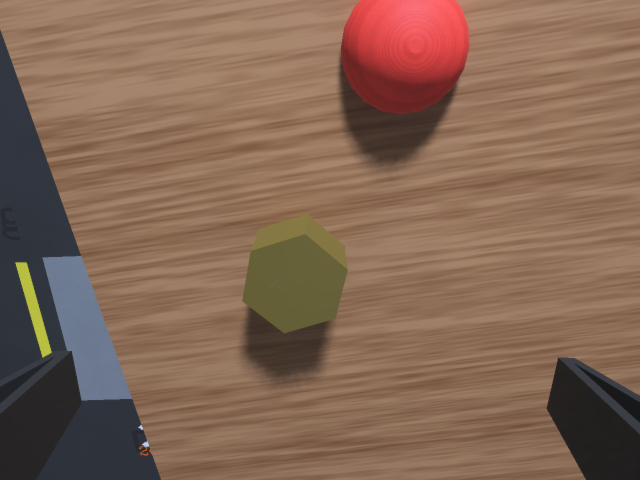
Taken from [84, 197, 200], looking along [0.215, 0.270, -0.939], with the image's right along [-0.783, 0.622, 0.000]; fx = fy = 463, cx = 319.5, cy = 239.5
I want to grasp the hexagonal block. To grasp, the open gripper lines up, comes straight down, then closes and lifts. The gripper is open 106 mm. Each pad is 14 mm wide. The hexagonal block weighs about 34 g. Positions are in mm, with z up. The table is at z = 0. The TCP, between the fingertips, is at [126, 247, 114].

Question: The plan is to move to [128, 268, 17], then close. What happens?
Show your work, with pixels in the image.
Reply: Open fingertips: [220, 271] and [465, 274]
Their height above the table: 17 mm
Way in: clear.
The fingers overlap it by 10 mm from their tips.
Width at the pads: 39 mm
Once gripped, the pads press on it head-on.
Weight: about 34 g
Center of mass: [295, 272], 2 mm horizontally from the middle of where it's gripped
The pads can hold that.
Answer: It's held firmly, and lifts cleanly.

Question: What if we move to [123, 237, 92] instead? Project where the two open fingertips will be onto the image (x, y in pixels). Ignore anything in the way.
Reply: [94, 291] and [502, 297]

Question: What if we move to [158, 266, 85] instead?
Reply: [98, 414] and [443, 418]
